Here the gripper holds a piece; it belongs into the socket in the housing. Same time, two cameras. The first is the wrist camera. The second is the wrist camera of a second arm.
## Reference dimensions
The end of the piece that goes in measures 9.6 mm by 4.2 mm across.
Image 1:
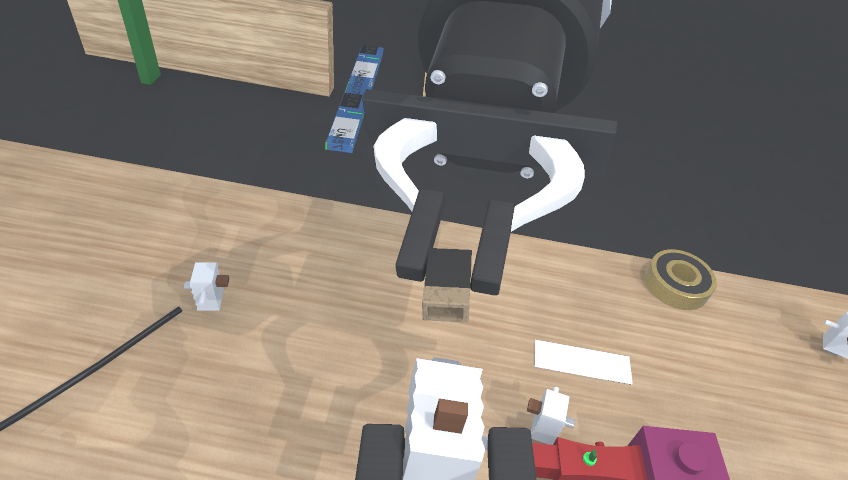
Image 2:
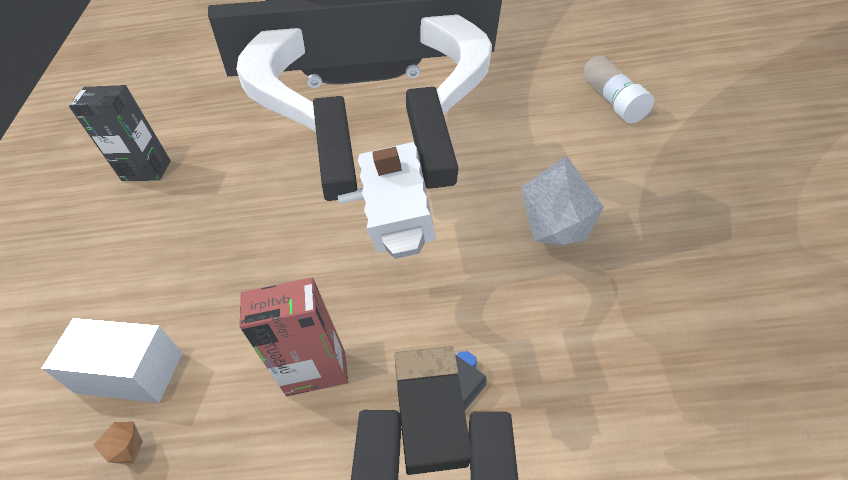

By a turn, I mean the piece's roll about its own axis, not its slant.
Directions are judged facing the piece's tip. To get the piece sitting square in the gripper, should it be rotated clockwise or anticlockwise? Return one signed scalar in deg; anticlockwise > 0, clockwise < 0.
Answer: -11
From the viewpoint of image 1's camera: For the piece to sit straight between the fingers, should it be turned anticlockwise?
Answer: Yes
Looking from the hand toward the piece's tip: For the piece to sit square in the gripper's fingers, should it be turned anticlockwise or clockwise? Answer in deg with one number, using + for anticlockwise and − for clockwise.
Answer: 11
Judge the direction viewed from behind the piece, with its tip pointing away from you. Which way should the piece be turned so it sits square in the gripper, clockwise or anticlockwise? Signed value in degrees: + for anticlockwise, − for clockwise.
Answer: 11
